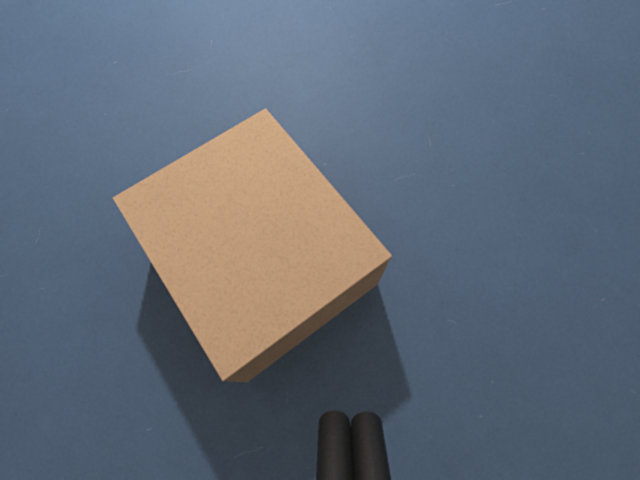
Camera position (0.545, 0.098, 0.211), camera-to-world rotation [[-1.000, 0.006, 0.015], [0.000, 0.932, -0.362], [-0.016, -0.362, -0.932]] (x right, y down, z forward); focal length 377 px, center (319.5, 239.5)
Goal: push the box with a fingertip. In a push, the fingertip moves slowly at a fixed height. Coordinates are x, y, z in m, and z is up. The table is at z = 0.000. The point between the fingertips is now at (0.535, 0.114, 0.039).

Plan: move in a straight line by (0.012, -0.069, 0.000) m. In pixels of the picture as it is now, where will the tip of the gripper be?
(320, 266)

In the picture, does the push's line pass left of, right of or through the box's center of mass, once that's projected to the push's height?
Right of it

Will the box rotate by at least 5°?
Yes.

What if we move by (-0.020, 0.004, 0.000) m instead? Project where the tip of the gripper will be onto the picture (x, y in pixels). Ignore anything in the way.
(400, 438)

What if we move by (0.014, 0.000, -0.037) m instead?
(318, 420)
